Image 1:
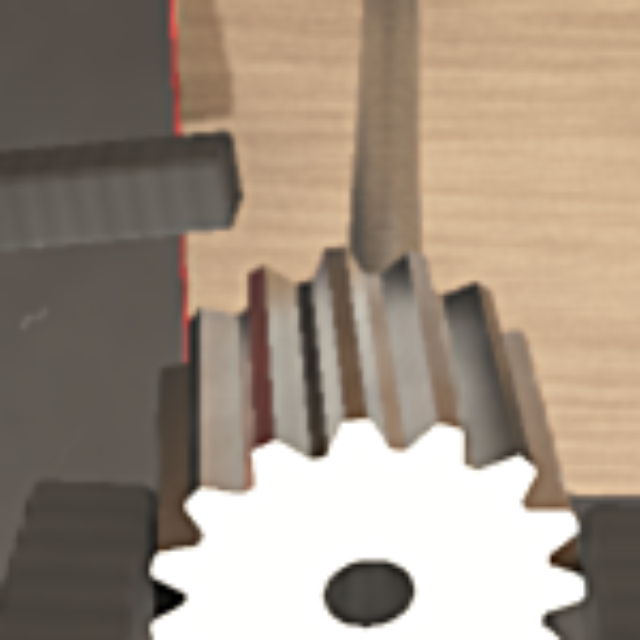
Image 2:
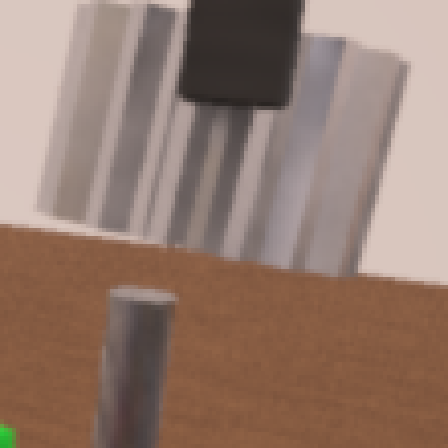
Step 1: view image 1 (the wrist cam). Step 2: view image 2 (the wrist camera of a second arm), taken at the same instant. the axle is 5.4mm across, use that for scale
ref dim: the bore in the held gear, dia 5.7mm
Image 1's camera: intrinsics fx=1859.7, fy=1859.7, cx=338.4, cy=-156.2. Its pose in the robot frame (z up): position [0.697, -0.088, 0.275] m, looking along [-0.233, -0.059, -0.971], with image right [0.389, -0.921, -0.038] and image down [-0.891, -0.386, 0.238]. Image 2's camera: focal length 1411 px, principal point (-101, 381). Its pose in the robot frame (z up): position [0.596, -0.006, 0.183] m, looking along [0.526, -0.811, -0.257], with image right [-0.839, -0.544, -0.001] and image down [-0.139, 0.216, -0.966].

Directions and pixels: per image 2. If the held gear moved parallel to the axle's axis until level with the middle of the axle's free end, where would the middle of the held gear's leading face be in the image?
(183, 304)
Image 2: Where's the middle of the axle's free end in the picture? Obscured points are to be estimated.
(143, 294)
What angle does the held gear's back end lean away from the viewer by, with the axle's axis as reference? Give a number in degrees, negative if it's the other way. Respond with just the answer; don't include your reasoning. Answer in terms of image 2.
6
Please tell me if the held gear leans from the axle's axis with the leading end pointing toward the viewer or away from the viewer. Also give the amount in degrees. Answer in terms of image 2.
6° toward
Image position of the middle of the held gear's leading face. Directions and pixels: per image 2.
(192, 243)
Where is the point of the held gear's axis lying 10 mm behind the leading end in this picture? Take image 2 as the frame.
(221, 115)
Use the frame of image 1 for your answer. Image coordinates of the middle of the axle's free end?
(382, 320)
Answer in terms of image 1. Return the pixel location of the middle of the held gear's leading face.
(347, 404)
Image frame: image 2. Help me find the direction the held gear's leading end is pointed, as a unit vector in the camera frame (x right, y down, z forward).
[-0.19, 0.97, 0.18]
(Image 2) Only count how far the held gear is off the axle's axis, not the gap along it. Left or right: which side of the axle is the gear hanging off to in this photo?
right
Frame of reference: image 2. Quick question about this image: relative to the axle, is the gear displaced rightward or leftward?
It's displaced rightward.
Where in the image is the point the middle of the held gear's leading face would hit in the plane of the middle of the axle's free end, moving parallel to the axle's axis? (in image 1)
(350, 360)
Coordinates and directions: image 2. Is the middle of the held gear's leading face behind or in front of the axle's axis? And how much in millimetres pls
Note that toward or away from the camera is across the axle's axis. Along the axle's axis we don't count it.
2.1 mm in front
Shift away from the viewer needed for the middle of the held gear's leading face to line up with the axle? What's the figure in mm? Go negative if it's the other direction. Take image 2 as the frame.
2.1
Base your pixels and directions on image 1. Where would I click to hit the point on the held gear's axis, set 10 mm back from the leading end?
(360, 516)
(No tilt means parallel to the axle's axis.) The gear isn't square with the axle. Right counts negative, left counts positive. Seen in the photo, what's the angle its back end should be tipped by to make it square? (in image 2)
6°
